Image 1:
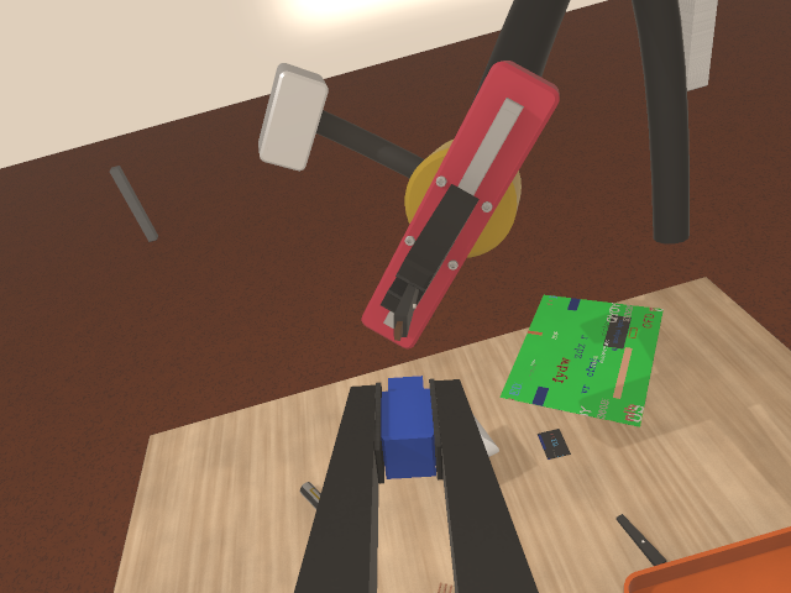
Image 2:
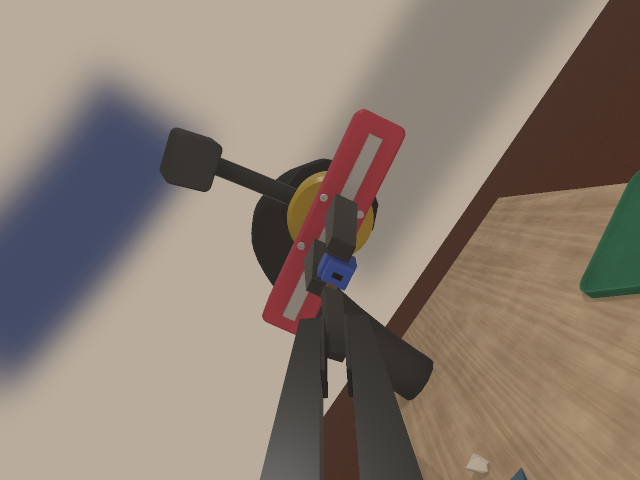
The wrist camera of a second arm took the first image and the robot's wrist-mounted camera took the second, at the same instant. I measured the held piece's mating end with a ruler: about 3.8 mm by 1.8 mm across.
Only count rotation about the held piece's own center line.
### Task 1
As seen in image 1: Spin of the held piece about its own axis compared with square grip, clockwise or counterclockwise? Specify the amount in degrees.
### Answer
26 degrees counterclockwise
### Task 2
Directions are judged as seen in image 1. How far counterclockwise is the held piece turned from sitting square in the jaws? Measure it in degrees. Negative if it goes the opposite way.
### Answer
26
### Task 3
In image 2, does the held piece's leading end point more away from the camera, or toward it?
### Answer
away
